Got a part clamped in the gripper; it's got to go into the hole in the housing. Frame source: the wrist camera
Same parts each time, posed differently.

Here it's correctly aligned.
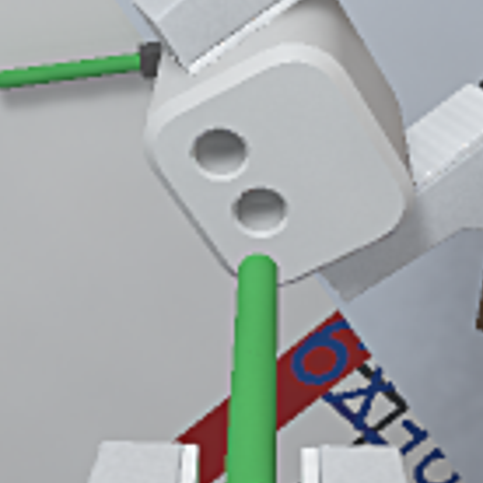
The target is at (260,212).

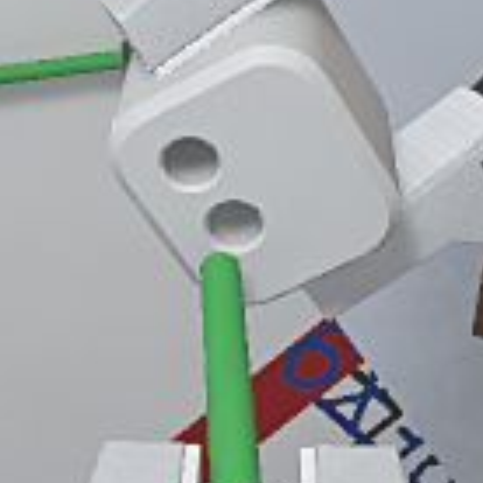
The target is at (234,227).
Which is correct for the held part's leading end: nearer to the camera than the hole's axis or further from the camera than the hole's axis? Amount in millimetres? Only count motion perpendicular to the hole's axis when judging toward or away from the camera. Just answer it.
Further, 4.1 mm
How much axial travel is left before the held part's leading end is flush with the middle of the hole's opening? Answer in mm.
2.4 mm

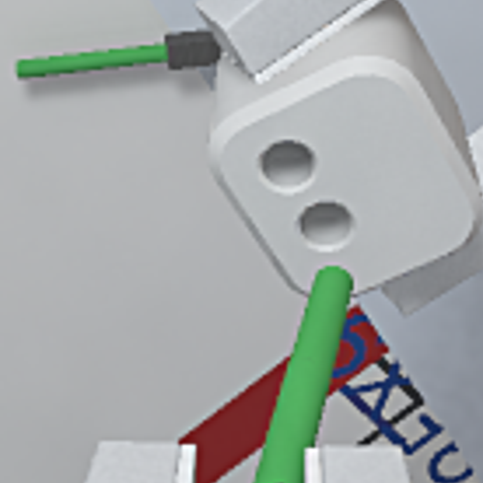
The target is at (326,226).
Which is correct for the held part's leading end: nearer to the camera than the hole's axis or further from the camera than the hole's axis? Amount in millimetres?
Further, 1.9 mm
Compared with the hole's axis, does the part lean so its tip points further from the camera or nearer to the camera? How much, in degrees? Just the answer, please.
Further, 4°
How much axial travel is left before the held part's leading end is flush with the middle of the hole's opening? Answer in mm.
8.5 mm

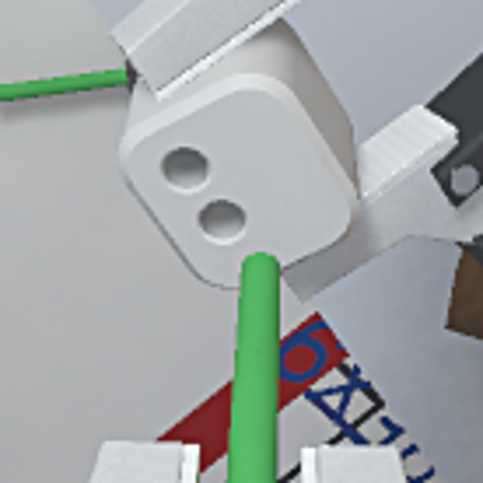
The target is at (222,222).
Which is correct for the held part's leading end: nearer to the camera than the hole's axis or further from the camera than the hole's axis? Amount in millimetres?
Nearer, 11.5 mm
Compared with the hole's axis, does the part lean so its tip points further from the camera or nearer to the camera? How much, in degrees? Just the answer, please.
Nearer, 1°
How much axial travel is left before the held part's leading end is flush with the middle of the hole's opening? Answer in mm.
26.5 mm

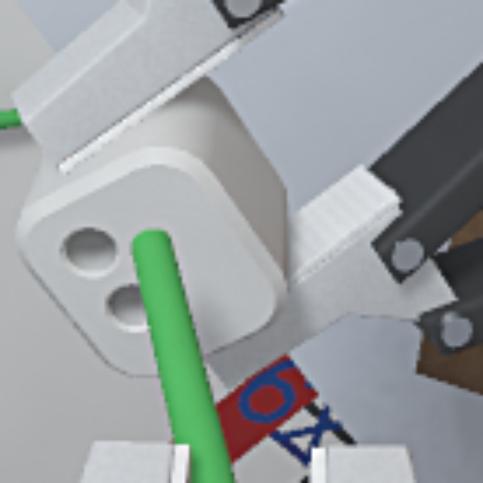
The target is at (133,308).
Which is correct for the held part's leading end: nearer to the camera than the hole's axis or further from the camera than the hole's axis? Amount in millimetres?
Nearer, 16.8 mm
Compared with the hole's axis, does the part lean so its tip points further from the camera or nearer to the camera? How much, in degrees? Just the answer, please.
Nearer, 5°
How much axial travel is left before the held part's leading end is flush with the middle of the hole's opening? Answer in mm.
9.8 mm

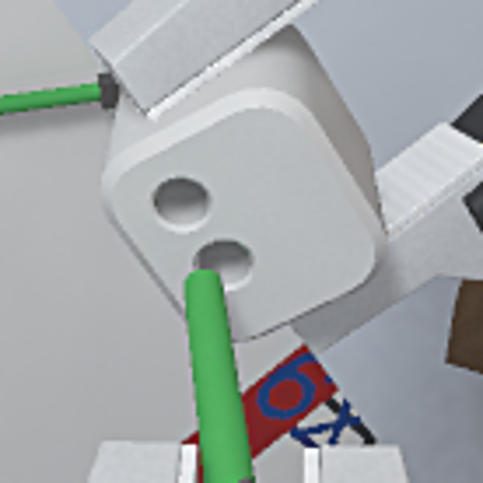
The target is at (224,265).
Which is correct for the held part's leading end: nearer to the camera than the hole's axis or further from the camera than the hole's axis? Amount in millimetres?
Further, 0.8 mm
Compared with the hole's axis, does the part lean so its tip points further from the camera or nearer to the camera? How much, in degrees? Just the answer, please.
Further, 3°
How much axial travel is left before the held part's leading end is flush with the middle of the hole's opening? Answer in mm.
3.0 mm

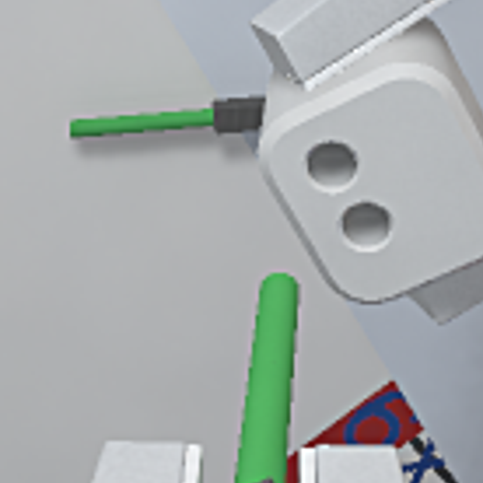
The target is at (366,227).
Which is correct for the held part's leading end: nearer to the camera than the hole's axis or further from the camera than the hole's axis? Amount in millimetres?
Nearer, 0.6 mm
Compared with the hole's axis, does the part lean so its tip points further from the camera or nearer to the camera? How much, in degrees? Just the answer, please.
0°
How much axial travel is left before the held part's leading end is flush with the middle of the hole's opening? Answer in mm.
16.6 mm
